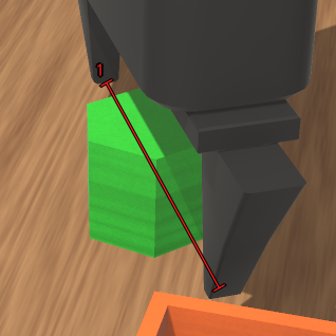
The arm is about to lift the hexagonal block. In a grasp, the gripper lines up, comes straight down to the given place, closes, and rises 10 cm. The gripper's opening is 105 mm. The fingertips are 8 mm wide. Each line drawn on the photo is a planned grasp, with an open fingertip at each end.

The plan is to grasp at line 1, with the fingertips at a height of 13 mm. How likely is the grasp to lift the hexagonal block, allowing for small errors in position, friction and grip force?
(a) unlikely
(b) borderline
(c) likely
c
